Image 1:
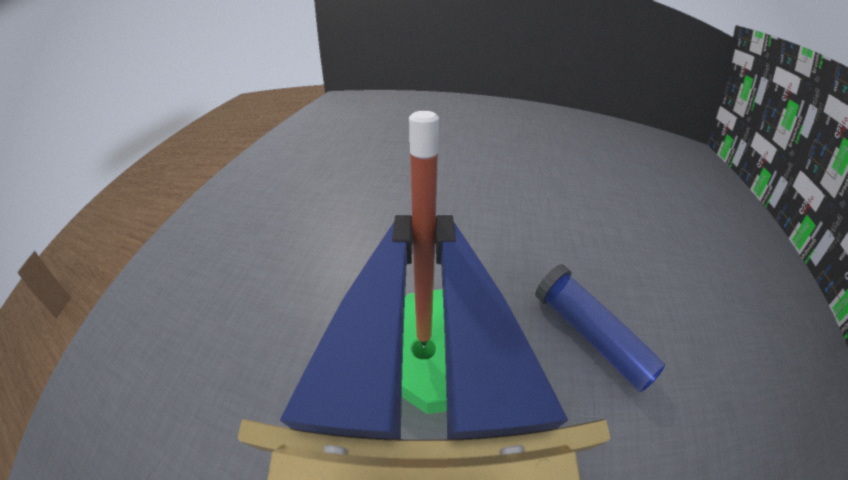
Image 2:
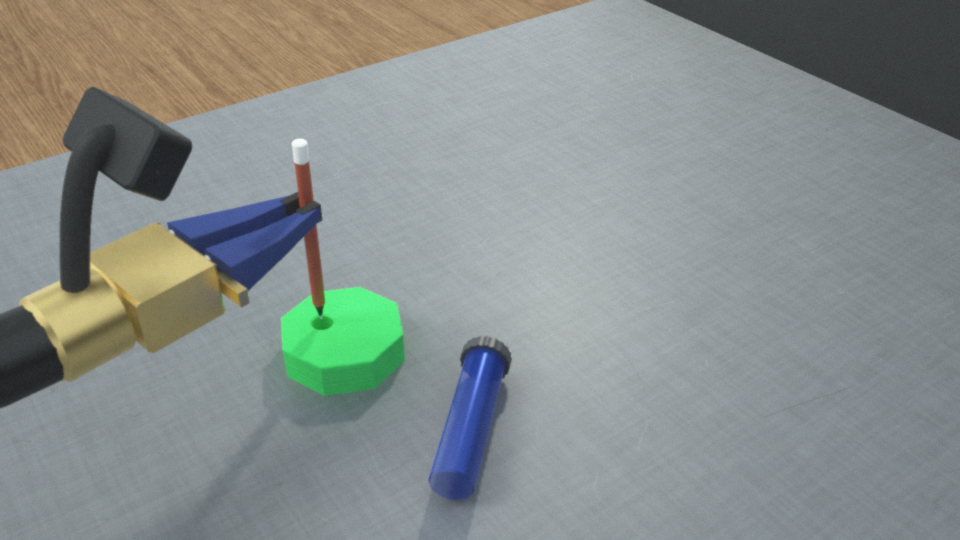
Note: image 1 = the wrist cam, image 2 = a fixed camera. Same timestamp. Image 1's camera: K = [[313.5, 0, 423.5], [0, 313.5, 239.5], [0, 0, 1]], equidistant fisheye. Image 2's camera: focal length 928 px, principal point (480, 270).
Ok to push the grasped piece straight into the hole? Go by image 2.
Yes. It's lined up and straight, so guide it straight in.
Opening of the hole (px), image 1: (424, 348)
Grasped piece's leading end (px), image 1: (424, 346)
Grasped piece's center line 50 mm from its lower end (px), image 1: (424, 295)
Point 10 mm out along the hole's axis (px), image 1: (423, 340)
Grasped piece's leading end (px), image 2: (320, 318)
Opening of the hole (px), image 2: (322, 322)
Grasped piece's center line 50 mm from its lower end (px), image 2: (313, 258)
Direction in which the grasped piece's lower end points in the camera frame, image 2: [-0.01, 0.79, 0.61]
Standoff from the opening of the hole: 3.3 mm
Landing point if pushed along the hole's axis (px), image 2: (321, 322)
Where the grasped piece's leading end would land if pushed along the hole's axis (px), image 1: (424, 349)
